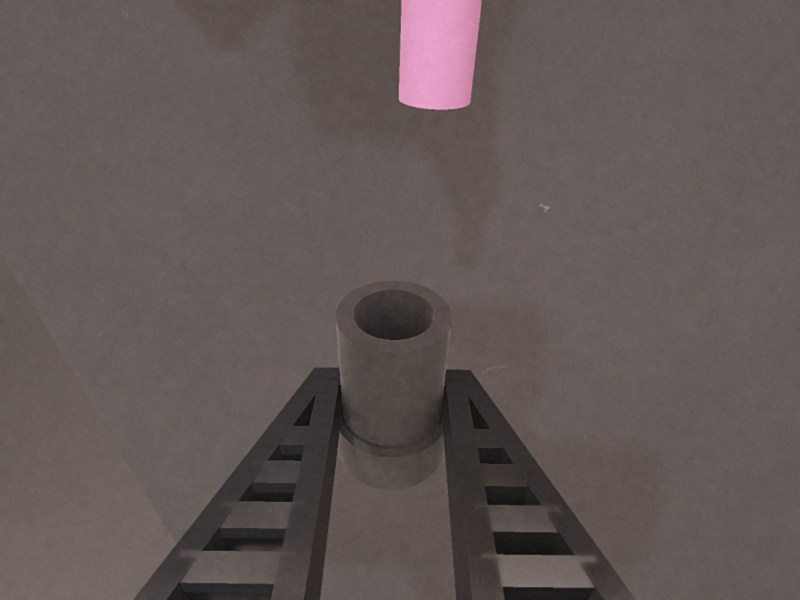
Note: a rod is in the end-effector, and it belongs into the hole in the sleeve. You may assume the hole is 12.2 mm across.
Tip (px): [434, 100]
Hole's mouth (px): [393, 313]
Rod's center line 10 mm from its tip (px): [440, 12]
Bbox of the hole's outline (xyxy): [353, 289, 434, 339]
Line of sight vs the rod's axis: 77°
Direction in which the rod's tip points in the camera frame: [-0.03, 0.81, 0.58]
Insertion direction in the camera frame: [-0.02, 0.80, 0.60]
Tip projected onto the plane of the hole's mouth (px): [423, 276]
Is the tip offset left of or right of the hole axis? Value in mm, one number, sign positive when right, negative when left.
4.4
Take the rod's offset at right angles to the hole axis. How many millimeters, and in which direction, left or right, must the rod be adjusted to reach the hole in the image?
4.4 mm, left
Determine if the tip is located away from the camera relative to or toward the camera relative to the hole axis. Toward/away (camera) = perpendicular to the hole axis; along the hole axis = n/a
Away
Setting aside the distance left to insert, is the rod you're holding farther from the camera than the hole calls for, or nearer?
Farther
